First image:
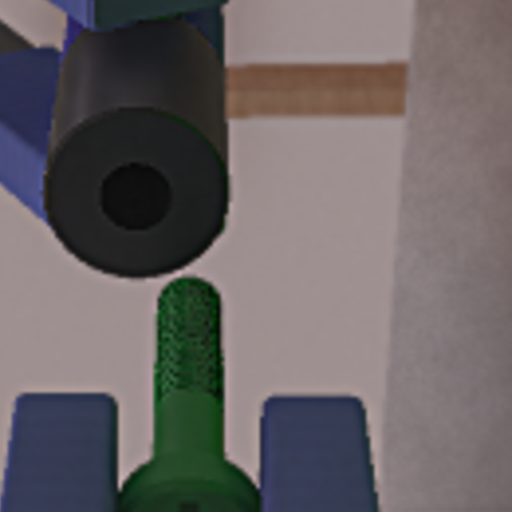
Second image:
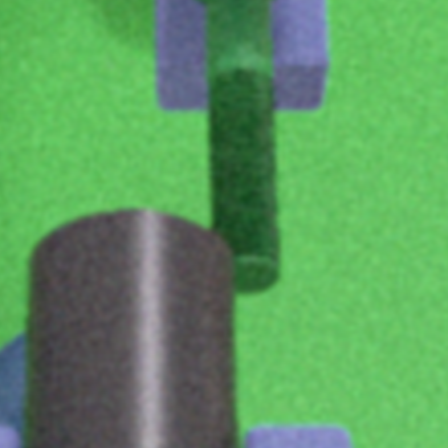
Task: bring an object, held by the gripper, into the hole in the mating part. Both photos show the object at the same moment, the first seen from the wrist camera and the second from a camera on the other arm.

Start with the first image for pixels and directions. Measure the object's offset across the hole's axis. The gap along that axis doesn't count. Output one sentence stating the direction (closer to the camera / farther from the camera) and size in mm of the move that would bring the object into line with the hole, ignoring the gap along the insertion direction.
Move it 9.5 mm closer to the camera.

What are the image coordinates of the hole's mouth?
(136, 197)

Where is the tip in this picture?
(189, 303)

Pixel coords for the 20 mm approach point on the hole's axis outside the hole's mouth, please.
(129, 307)

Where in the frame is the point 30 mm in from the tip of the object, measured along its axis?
(188, 492)

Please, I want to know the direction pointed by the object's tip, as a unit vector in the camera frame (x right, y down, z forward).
[0.01, -0.55, 0.83]

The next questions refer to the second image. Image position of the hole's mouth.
(130, 264)

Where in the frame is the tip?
(246, 278)

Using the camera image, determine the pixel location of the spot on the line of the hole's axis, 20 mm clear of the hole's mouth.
(130, 63)

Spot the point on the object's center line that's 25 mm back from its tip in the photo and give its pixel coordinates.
(238, 37)

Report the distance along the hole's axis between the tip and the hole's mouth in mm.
1.7 mm

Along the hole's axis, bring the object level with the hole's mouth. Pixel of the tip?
(247, 296)

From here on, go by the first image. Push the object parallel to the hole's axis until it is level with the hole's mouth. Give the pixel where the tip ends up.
(189, 294)
